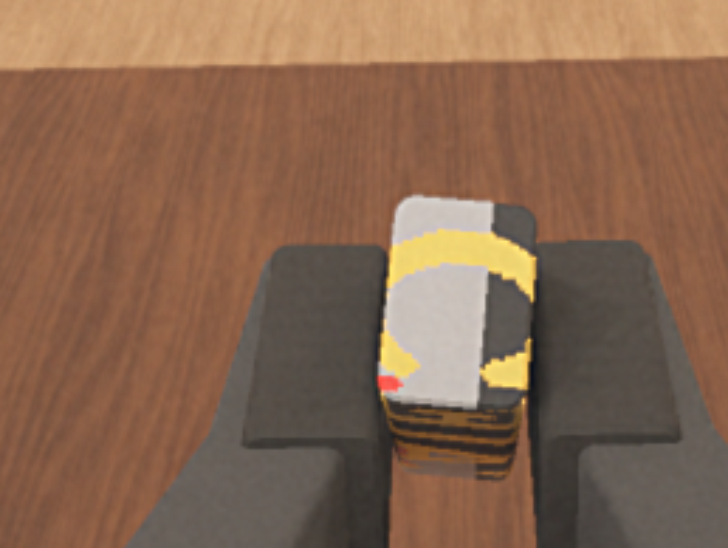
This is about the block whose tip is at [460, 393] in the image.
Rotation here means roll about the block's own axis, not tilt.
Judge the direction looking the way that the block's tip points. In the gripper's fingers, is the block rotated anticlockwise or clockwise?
Clockwise
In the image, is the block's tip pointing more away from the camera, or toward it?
Away
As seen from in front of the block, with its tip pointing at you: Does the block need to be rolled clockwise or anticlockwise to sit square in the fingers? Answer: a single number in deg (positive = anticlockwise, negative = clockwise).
-6
